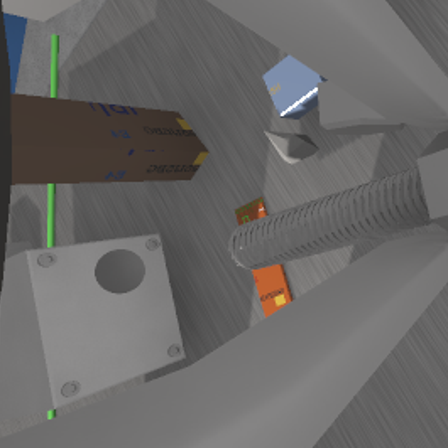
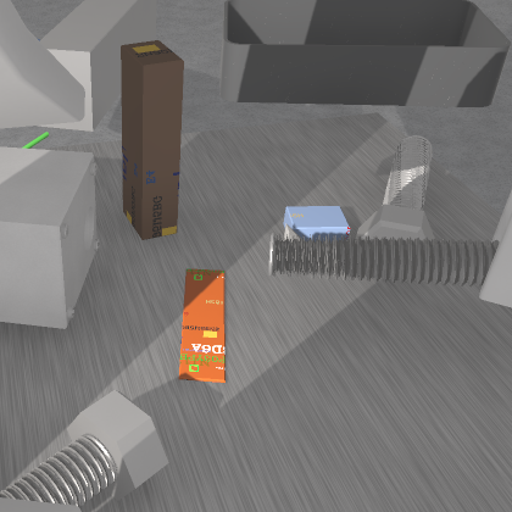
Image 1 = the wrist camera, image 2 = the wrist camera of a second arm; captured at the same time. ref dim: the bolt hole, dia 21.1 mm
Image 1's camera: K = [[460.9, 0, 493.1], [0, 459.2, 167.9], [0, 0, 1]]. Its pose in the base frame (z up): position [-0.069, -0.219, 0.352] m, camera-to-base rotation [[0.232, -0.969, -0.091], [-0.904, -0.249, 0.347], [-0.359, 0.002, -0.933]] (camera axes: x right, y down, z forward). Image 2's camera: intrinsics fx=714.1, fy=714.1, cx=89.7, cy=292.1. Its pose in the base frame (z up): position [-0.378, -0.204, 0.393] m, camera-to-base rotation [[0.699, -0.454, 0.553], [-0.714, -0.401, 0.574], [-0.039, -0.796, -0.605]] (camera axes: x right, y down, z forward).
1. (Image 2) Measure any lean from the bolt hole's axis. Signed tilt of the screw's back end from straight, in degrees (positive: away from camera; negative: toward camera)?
-4°
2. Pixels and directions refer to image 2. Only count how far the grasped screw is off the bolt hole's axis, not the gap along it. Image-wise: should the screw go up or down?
Up
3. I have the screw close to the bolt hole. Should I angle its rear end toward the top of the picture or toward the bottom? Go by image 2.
Bottom
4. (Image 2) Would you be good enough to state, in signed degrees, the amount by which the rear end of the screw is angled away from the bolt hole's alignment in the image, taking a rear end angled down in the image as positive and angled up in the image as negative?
-3°
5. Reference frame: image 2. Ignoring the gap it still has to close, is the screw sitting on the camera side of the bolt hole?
Yes
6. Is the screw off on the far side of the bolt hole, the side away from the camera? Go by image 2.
No
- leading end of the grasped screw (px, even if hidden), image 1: (250, 246)
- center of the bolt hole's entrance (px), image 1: (121, 271)
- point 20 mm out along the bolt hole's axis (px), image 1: (147, 261)
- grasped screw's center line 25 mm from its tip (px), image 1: (292, 234)
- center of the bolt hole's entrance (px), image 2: (89, 229)
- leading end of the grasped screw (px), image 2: (270, 254)
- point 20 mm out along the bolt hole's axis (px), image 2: (130, 232)
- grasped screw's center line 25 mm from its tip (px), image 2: (329, 256)
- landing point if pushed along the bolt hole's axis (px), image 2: (85, 238)
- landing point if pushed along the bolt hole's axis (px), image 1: (123, 289)
